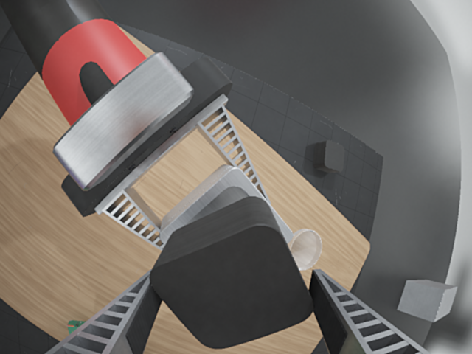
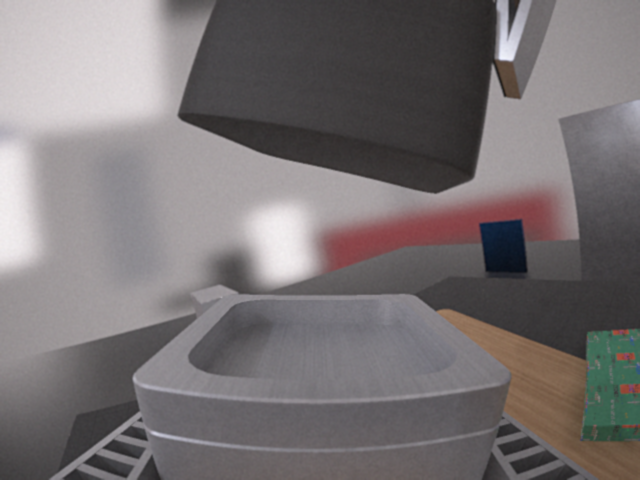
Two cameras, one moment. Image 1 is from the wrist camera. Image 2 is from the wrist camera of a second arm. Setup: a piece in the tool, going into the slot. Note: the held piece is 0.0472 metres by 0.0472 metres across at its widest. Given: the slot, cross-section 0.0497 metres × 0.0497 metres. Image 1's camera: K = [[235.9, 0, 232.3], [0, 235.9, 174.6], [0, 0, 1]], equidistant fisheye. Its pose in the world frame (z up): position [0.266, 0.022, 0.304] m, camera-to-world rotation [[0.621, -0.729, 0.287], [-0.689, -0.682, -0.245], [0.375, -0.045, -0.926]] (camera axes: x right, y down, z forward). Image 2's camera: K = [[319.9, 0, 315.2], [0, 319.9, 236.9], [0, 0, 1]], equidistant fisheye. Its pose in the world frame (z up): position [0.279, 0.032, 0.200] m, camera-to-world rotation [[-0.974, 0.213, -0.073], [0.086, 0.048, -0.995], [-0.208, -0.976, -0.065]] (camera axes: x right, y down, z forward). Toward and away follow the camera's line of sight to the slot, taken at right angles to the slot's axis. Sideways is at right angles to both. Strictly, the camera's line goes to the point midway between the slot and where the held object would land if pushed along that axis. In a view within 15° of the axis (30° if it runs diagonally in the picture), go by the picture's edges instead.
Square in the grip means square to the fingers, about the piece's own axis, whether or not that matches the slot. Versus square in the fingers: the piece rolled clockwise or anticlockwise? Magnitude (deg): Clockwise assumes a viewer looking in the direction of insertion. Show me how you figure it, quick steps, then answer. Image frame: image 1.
Across its leading end, its midline runs from [189, 276] to [283, 236]
Square in the fingers, that would run from [182, 256] to [287, 256]
So it's rolled about 27° anticlockwise
So: 27° anticlockwise
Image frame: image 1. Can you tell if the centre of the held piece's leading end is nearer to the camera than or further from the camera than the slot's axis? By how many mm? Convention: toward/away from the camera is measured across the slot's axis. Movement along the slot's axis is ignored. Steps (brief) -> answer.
Image 1: leading end at [234, 258], slot at [230, 238]
Image 2: leading end at [332, 159], slot at [321, 327]
Let g be the gap along the axis, d the offset away from image 1's camera, and s the offset to the right in image 1
s ≈ -3.5 mm
In image 1 it looks 8.6 mm out along the axis: 0.42 g + 0.91 d + 0.03 s = 8.6
In image 2 it looks 31.3 mm out along the axis: 0.94 g + 0.33 d + 0.06 s = 31.3
Solving: g = 36.0 mm, d = -7.0 mm
So: 7.0 mm nearer
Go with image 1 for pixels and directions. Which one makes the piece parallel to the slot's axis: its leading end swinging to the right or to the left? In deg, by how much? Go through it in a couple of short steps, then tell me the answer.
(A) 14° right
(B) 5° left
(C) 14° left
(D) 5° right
Leading end at [234, 258]
20 mm back along its center line: [235, 285]
If it were straight, that would be at [247, 280]
The difference has a component of 13.3 px to the left
At about 2.7 px/mm, that's 13.3 / 2.7 = 4.9 mm
Its tail end leans asin(4.9 / 20) = 14° that way, so its leading end points to the right
So: C
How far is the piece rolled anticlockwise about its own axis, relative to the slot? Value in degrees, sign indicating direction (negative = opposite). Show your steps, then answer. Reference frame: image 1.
Across its leading end, its midline runs from [189, 276] to [283, 236]
Matched to the slot, that would run from [196, 283] to [277, 226]
So it's rolled about 13° clockwise
So: -13
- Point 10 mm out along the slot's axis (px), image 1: [234, 244]
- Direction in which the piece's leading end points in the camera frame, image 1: [0.00, -0.20, 0.98]
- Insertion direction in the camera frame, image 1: [-0.23, -0.10, 0.97]
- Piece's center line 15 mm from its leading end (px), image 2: [349, 89]
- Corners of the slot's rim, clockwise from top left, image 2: [239, 298], [400, 298], [473, 368], [171, 370]
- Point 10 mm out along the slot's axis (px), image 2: [321, 284]
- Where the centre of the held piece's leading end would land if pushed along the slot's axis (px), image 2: [331, 339]
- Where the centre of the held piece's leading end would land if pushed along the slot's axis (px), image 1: [220, 231]
